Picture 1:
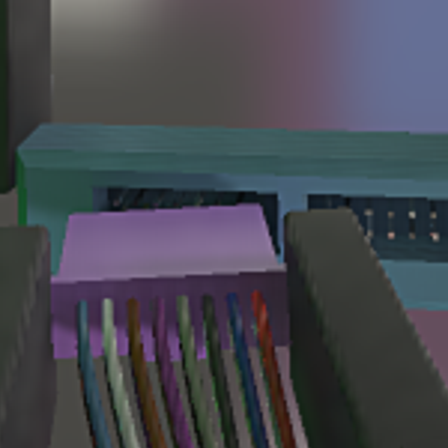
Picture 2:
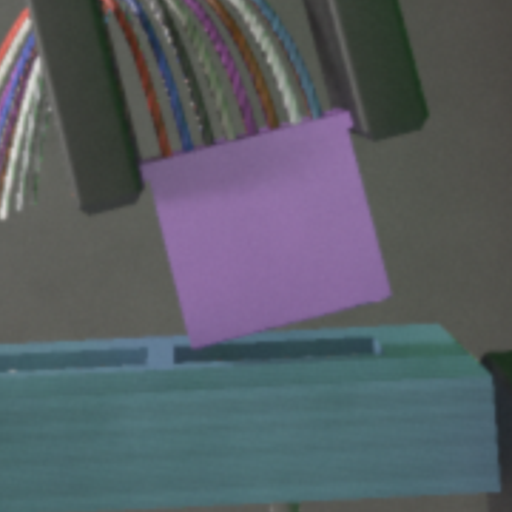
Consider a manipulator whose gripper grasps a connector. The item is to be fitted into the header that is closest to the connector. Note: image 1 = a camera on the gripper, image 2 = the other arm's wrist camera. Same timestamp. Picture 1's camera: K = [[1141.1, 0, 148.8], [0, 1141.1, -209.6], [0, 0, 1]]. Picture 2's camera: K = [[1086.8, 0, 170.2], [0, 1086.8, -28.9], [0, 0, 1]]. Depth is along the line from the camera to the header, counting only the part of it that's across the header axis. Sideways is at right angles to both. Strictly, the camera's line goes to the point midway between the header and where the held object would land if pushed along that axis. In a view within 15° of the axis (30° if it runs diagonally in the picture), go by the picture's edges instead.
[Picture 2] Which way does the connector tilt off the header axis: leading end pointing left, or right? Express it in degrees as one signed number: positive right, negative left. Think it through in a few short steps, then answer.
Leading end at [288, 316]
20 mm back along its center line: [250, 170]
If it were straight, that would be at [279, 165]
The difference has a component of 29.2 px left
At about 7.39 px/mm, that's 29.2 / 7.39 = 4.0 mm
Its back end leans asin(4.0 / 20) = 12° that way, so its leading end points right
=> 12
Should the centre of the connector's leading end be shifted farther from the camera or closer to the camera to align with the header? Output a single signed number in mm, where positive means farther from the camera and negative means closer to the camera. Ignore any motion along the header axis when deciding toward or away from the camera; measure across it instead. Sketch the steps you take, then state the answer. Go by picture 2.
Picture 2: leading end at [288, 316], header at [276, 349]
Picture 1: leading end at [166, 238], header at [184, 220]
Let g be the gap along the axis, d the offset away from picture 2's camera, and s the offset to the right in picture 2
s ≈ 1.9 mm
In picture 2 it looks 4.2 mm out along the axis: 0.97 g + 0.25 d = 4.2
In picture 1 it looks 3.4 mm out along the axis: 0.37 g + 0.86 d + 0.34 s = 3.4
Solving: g = 3.9 mm, d = 1.5 mm
=> -1.5
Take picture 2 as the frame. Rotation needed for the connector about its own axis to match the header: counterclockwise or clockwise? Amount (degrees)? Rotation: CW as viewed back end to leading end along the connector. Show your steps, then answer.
Across its leading end, its midline runs from [190, 342] to [385, 290]
Matched to the header, that would run from [190, 341] to [385, 291]
So it's rolled about 1° counterclockwise
=> 1 degree clockwise
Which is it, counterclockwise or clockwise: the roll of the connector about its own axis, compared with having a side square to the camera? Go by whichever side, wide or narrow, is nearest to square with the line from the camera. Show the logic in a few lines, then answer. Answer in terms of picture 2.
Across its leading end, its midline runs from [190, 342] to [385, 290]
Square to the camera, that would run from [190, 340] to [386, 292]
So it's rolled about 4° counterclockwise
=> counterclockwise
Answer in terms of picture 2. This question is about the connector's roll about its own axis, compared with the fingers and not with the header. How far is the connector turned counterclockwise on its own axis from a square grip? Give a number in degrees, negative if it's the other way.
0
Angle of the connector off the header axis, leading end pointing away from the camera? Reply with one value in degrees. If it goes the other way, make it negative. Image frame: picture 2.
1
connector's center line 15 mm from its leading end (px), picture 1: [168, 281]
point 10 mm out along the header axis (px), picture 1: [172, 246]
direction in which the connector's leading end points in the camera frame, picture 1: [0.00, 0.03, 1.00]
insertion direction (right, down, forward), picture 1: [0.19, 0.01, 0.98]
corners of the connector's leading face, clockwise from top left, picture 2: [189, 334], [378, 284], [392, 297], [192, 350]
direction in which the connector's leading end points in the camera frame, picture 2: [0.25, 0.97, -0.08]
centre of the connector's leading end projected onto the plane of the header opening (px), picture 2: [290, 346]
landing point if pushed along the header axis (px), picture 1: [171, 228]
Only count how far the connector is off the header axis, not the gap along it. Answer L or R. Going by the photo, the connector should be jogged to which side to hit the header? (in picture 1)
R
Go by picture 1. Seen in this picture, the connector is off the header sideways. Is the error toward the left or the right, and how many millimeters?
Toward the left, 1.2 mm
